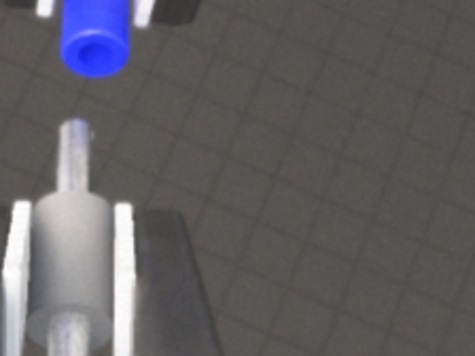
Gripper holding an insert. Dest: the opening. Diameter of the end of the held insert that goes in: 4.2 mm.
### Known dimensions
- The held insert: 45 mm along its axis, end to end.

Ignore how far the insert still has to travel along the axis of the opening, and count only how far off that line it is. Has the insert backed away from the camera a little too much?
Yes
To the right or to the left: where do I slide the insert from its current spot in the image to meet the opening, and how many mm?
To the right, 2 mm
